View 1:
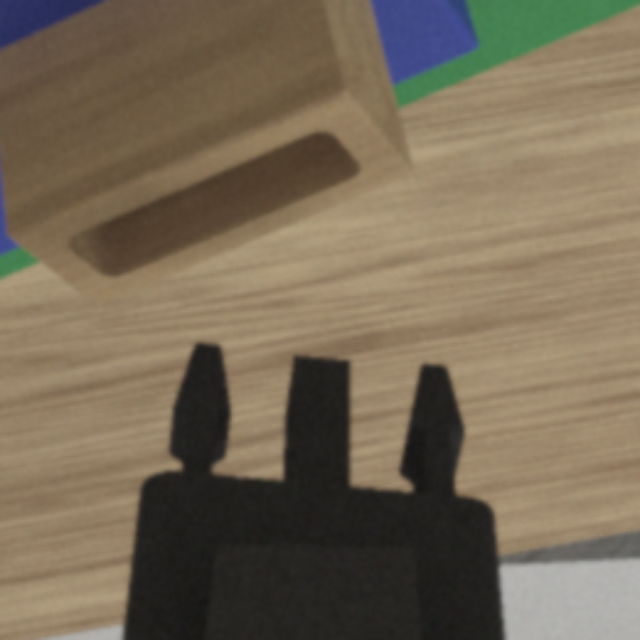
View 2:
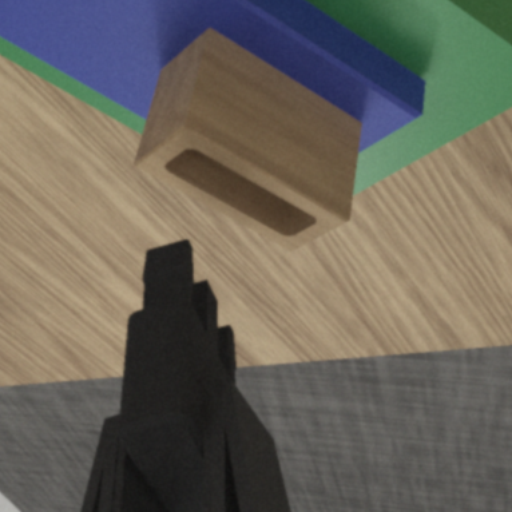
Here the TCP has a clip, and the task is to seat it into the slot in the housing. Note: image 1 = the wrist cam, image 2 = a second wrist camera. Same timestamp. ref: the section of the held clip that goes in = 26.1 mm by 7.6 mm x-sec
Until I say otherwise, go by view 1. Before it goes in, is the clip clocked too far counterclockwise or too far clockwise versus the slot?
clockwise
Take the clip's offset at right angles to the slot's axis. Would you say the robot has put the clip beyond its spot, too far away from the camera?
Yes
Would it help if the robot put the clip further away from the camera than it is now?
No
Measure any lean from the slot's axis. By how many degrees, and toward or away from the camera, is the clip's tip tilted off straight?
19 degrees, away from the camera.
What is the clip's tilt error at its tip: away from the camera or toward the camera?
The tip is off by 19° away from the camera.
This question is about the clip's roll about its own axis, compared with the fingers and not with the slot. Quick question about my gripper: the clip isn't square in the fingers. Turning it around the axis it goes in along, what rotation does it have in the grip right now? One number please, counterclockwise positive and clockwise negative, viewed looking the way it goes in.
-7°
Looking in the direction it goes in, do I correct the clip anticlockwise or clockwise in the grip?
anticlockwise
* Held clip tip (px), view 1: (317, 383)
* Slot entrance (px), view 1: (213, 206)
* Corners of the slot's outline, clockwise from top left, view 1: (59, 241), (326, 126), (367, 172), (109, 281)
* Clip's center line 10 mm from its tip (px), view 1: (316, 462)
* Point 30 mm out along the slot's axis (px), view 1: (266, 505)
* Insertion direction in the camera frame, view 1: [-0.19, -0.79, 0.58]
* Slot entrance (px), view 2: (241, 194)
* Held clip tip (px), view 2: (191, 293)
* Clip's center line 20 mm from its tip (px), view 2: (190, 383)
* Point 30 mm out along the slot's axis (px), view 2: (208, 356)
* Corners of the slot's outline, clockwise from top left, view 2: (160, 167), (189, 145), (321, 220), (288, 238)
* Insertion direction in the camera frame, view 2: [0.19, -0.79, 0.58]
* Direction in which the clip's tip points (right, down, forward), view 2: [0.00, -0.58, 0.81]
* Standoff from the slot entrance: 13.8 mm
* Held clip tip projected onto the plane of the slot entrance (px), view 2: (206, 225)
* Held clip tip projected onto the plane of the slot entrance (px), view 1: (292, 259)
